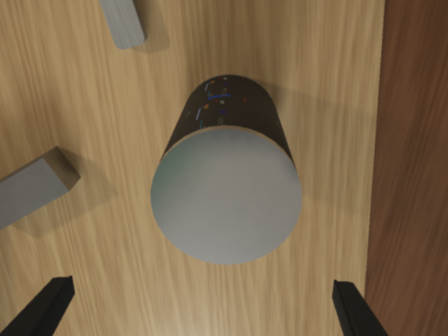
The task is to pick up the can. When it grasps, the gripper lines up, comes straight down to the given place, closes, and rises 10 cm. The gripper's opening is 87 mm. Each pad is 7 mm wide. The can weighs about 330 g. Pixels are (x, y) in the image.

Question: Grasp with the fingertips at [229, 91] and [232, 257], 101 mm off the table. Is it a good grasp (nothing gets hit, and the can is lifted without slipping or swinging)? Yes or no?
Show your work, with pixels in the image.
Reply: Way in: clear.
The fingers overlap it by 21 mm from their tips.
Width at the pads: 65 mm
Once gripped, the pads press on it head-on.
Weight: about 330 g
Center of mass: [228, 151], 2 mm horizontally from the middle of where it's gripped
The pads can hold that.
Answer: Yes
